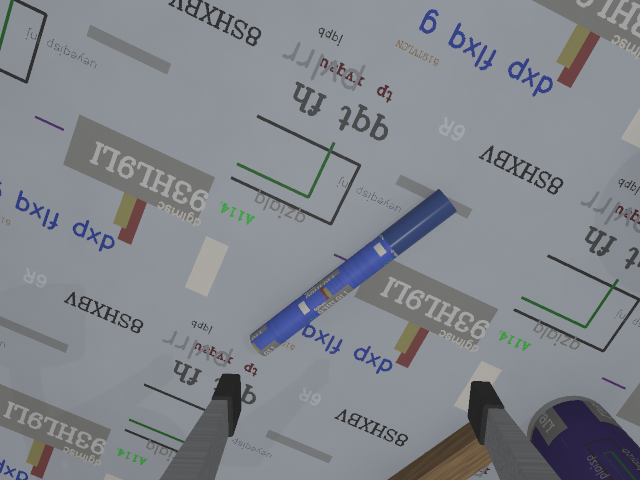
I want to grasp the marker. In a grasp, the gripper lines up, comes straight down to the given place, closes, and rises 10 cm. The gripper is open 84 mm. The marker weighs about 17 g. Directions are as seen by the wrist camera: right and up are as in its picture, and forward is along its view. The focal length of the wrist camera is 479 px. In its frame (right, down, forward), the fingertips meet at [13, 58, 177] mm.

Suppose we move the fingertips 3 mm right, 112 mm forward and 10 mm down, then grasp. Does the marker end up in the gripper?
No.

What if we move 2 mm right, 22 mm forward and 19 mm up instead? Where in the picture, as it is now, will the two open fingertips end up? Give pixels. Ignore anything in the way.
[255, 330] and [458, 336]

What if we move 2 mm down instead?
[241, 396] and [468, 403]

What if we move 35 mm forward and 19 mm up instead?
[254, 324] and [443, 329]

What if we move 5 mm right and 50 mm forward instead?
[269, 358] and [446, 363]

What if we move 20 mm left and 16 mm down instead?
[186, 435] and [413, 443]

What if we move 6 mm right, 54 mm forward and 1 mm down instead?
[270, 358] and [445, 363]

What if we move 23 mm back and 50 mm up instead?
[229, 260] and [490, 266]
